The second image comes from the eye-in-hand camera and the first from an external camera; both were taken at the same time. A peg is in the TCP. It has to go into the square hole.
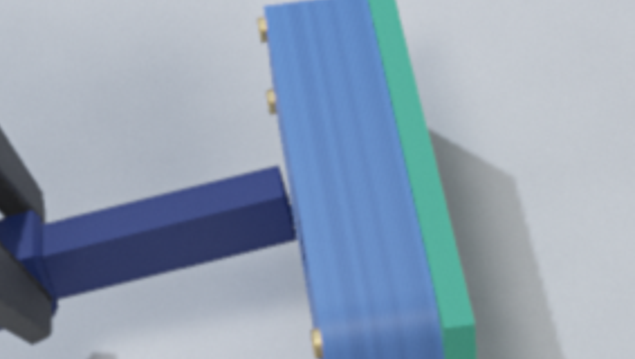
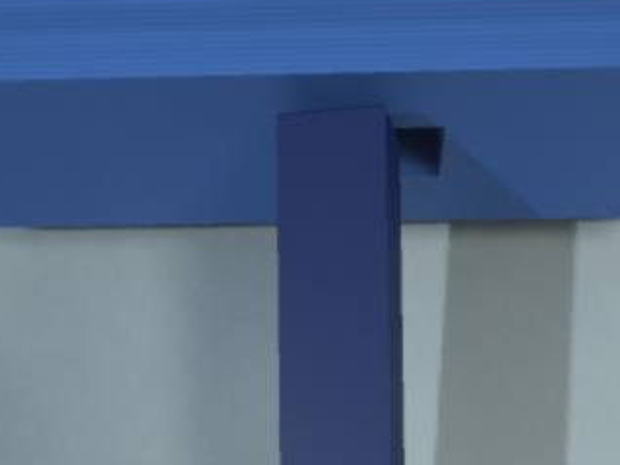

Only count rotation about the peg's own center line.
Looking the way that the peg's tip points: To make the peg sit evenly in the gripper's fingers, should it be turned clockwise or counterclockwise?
Clockwise
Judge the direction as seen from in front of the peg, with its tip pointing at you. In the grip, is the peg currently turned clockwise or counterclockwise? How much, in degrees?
11° clockwise
